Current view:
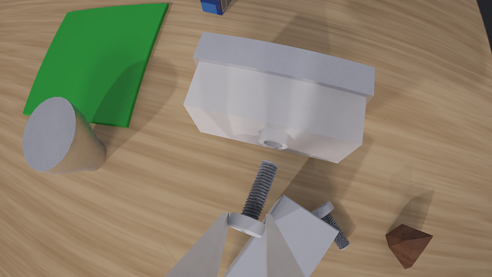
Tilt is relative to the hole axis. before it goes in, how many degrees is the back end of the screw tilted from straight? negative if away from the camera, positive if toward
+6°

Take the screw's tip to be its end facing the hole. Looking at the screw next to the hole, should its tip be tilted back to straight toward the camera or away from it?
Its tip should be tilted back toward the camera.

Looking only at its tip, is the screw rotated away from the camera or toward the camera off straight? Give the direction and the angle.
Away from the camera, 6°

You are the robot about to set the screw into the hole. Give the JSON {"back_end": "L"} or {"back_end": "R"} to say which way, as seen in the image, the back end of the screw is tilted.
{"back_end": "L"}

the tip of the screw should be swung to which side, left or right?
left

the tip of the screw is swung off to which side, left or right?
right

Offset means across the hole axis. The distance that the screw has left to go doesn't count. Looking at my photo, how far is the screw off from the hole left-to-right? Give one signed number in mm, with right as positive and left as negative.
+0.7 mm

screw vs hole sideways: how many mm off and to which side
0.7 mm, right

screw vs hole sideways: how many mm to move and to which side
0.7 mm, left
